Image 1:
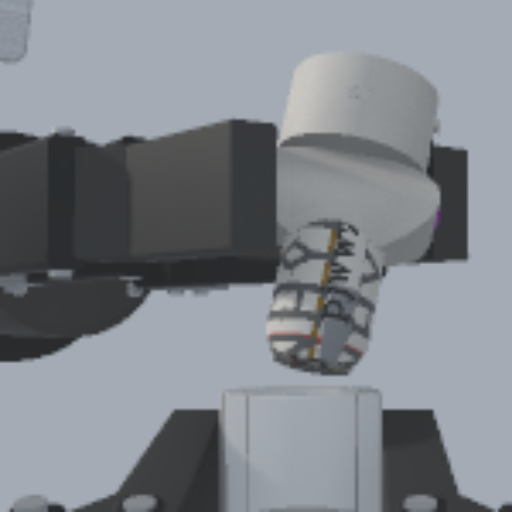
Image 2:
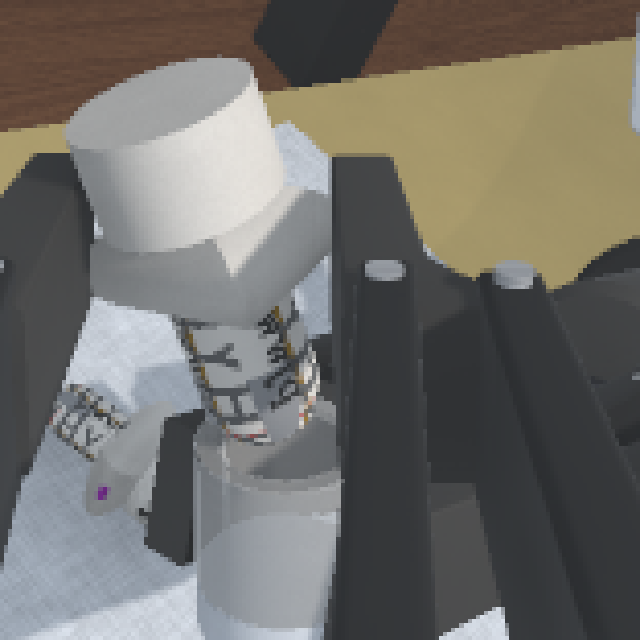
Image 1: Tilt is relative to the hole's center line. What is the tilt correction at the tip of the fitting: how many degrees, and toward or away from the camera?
14° away from the camera
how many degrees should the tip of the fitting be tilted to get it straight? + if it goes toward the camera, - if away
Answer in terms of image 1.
-14°
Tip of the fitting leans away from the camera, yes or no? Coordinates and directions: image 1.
No
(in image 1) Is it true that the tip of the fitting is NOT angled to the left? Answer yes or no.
no
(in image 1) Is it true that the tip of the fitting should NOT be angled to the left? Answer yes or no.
yes
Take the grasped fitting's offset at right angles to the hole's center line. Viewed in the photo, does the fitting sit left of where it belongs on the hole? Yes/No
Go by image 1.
No
